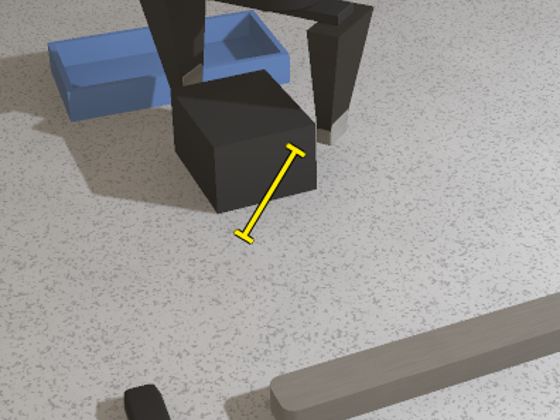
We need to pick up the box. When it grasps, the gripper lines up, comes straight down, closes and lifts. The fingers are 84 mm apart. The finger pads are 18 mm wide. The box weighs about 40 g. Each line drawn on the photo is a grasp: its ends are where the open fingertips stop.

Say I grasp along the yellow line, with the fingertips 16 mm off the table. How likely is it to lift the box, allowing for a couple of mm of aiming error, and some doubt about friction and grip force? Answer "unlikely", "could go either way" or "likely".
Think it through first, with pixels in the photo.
Open fingertips: (243, 236) and (295, 150)
Way in: a finger hits the box at (278, 108).
Answer: unlikely
